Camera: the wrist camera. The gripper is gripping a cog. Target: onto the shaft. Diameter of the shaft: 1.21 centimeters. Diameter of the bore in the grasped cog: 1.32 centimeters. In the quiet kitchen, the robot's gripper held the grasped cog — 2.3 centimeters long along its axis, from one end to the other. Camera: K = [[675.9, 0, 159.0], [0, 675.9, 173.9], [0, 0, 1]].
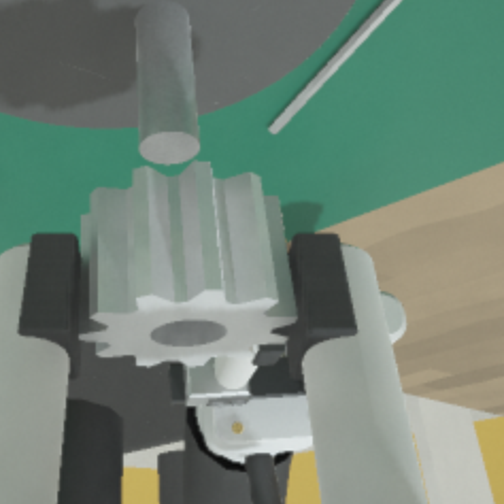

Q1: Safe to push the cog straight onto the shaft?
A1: No. Tilt the cog's back end 2° away from the camera, pivoting on its leading end. Shift the cog 1.3 mm left and 1.1 mm toward the camera. Then guide it straight on.
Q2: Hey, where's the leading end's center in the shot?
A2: (180, 216)
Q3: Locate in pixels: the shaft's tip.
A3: (169, 148)
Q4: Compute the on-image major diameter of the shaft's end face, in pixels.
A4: 61 px
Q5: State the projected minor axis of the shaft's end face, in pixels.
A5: 33 px
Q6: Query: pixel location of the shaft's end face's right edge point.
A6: (200, 146)
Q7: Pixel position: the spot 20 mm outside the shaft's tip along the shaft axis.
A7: (174, 240)
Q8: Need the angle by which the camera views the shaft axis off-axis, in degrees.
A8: 57°
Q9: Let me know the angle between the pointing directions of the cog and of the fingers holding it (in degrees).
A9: 7°
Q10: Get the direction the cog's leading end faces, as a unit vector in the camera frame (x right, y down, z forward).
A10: [-0.04, -0.84, 0.54]
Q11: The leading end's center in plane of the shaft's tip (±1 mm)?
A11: No
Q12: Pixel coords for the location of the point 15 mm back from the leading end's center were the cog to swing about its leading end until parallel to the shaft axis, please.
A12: (185, 291)
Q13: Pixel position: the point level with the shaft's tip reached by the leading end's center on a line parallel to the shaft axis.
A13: (176, 151)
